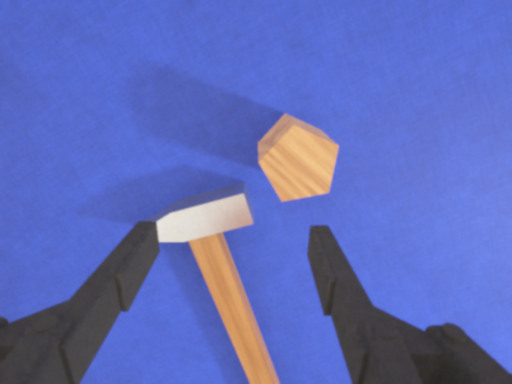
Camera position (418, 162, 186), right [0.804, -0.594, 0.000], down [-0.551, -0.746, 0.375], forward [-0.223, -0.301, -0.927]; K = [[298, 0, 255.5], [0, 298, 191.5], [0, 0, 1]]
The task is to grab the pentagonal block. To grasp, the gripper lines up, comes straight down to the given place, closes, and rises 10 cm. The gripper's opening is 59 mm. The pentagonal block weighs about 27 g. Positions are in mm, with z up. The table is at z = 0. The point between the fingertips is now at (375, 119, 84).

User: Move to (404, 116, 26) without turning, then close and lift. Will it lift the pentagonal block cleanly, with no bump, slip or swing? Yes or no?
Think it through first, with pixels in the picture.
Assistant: Open fingertips: (231, 158) and (337, 161)
Their height above the table: 26 mm
Way in: clear.
The fingers overlap it by 18 mm from their tips.
Width at the pads: 37 mm
Once gripped, the pads press on it head-on.
Weight: about 27 g
Center of mass: (295, 155), 2 mm horizontally from the middle of where it's gripped
The pads can hold that.
Answer: Yes

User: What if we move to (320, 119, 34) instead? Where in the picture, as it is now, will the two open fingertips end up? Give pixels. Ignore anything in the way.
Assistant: (116, 241) and (216, 244)

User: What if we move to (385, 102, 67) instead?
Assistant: (211, 231) and (340, 234)

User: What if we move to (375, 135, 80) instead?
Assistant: (133, 202) and (284, 206)

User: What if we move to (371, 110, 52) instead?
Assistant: (184, 219) and (301, 222)

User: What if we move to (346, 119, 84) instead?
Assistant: (108, 272) and (250, 275)

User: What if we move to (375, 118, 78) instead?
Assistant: (163, 231) and (306, 234)

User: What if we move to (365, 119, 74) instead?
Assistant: (148, 237) and (284, 240)

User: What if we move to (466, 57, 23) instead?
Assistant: (380, 175) and (481, 177)
